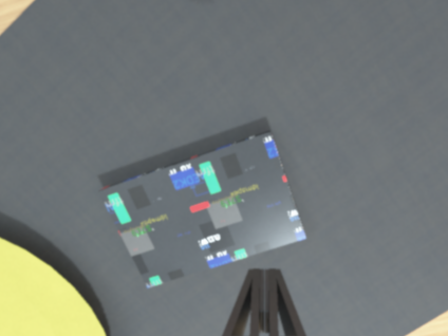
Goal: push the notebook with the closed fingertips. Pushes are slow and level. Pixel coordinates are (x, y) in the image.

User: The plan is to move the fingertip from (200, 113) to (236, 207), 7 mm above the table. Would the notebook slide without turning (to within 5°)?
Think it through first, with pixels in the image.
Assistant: In the image, it goes mostly down.
The center of mass is at (206, 212).
The push's line passes right of the center of mass.
Pushing down, right of the center of mass, turns it clockwise.
Answer: No.
